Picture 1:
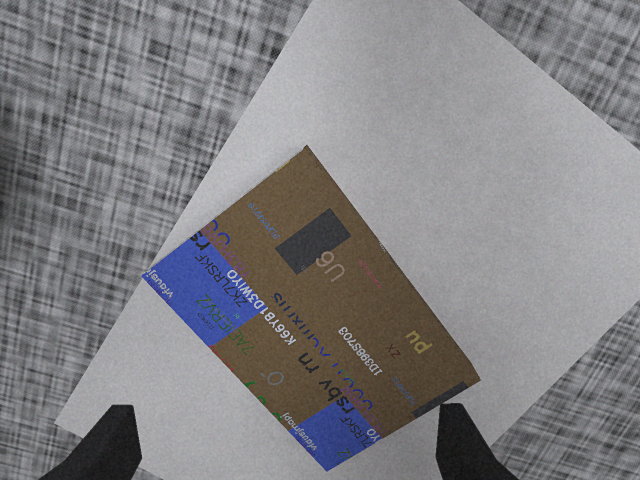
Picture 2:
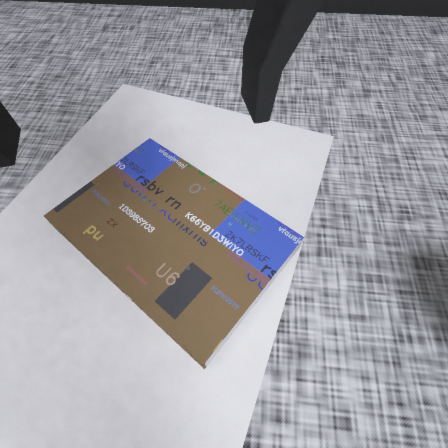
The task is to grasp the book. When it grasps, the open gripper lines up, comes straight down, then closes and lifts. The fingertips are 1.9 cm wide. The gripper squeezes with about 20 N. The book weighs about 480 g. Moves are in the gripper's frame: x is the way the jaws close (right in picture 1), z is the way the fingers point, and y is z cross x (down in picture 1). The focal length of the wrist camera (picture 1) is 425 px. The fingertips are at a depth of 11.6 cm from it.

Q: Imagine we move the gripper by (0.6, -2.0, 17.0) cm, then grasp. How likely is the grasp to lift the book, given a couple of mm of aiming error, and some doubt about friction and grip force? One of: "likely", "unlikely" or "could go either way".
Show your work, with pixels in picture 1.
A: Open fingertips: (253, 213) and (381, 212)
Their height above the table: 1.2 cm
Way in: a finger hits the book at (248, 202).
Answer: unlikely

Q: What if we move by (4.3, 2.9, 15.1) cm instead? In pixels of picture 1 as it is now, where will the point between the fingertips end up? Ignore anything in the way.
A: (376, 295)

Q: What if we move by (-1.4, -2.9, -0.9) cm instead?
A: (221, 357)
